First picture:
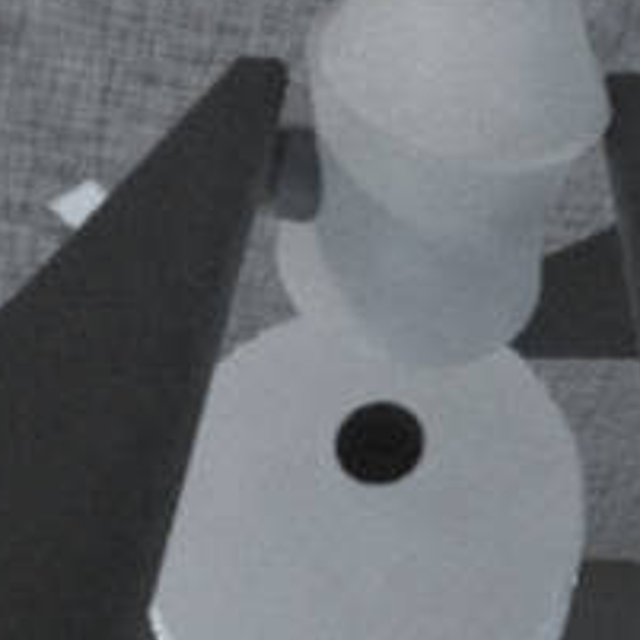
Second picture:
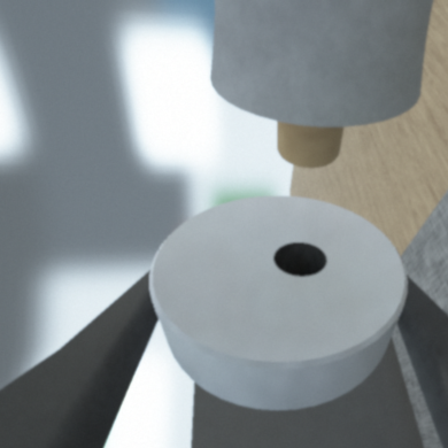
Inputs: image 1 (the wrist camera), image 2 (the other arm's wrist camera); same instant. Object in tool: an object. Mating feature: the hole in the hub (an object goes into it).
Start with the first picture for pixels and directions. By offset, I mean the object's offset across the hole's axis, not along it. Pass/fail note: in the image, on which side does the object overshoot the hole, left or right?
Right
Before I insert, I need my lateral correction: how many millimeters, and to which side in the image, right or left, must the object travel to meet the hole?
1.8 mm, left
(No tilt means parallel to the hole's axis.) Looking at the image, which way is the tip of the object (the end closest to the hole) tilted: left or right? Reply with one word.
left
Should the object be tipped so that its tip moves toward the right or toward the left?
Its tip should move toward the right.
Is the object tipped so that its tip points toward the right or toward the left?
Its tip points toward the left.
